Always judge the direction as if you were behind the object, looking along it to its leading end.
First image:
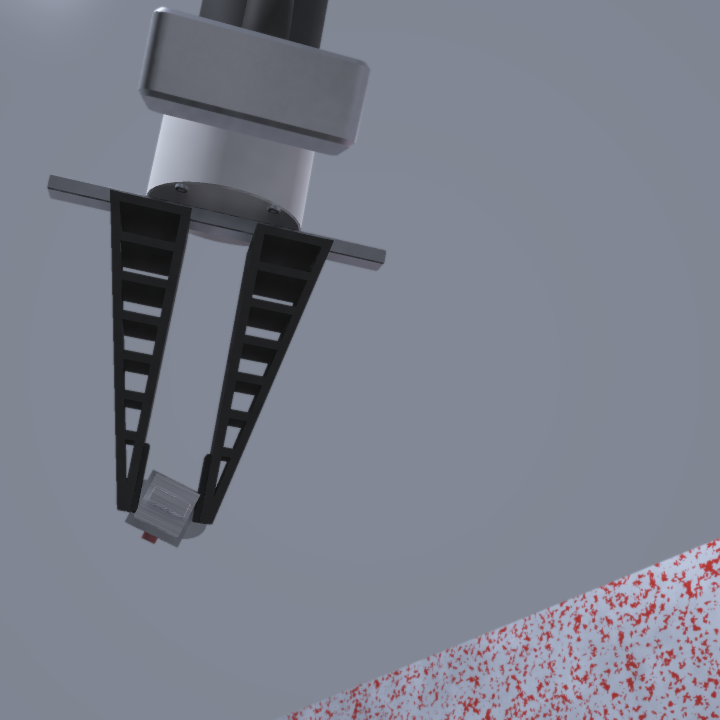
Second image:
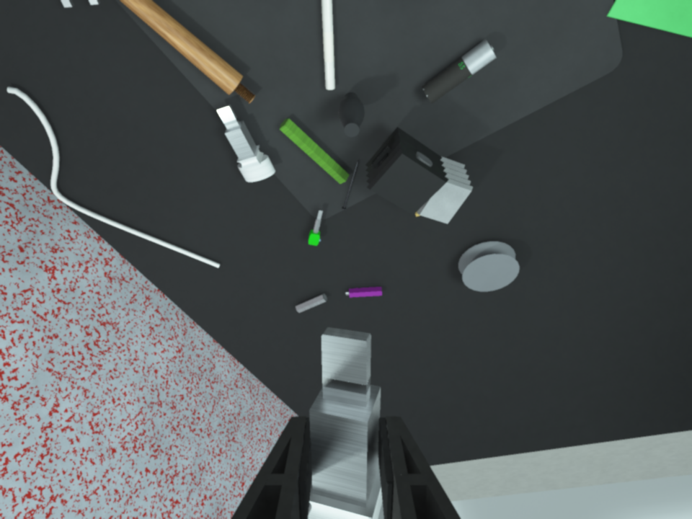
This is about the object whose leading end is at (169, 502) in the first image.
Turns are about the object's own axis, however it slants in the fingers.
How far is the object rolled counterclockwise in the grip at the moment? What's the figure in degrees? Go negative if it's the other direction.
17.1
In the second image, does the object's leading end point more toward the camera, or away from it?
toward
